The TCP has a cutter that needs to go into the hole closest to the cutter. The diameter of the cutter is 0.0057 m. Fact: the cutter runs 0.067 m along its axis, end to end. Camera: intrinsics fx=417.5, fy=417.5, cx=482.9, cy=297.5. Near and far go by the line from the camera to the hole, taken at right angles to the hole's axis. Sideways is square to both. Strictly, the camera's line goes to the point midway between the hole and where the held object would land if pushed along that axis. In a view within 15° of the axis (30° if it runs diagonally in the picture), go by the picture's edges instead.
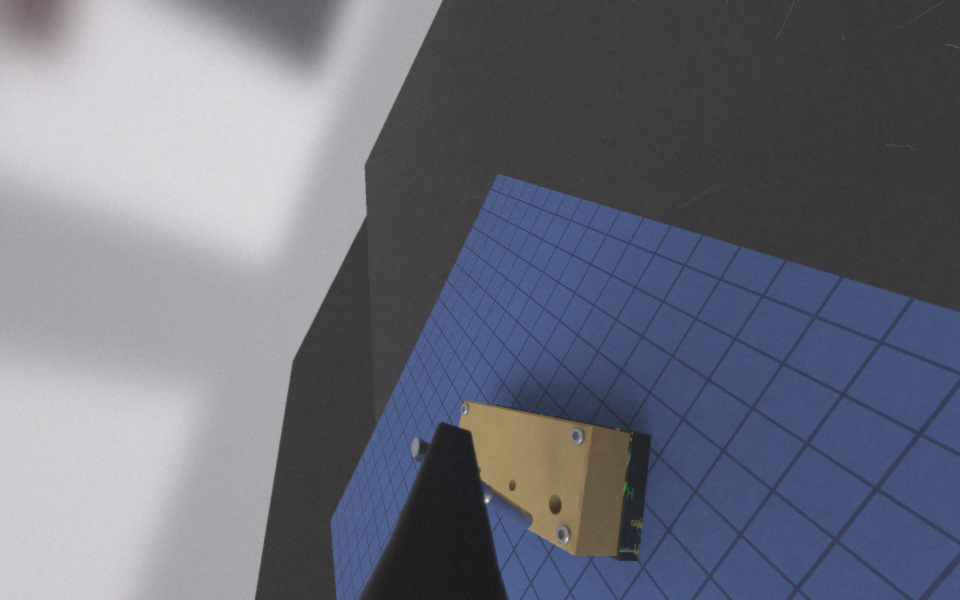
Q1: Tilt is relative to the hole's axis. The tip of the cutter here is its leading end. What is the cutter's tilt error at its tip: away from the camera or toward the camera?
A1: The tip is off by 21° away from the camera.
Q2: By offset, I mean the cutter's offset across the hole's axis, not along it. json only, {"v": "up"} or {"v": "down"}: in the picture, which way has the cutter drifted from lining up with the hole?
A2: {"v": "down"}
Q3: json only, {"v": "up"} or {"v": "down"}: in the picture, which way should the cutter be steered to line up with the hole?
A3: {"v": "up"}
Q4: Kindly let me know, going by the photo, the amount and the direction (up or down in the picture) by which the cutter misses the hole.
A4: Down, 6.3 mm
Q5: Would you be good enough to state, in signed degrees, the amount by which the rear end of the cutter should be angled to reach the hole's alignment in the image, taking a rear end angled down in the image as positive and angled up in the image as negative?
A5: +15°
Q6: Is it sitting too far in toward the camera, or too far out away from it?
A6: Too far in toward the camera
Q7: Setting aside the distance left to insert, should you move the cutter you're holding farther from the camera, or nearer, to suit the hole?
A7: Farther
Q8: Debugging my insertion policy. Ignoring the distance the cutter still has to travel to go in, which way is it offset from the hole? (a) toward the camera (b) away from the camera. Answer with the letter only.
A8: a
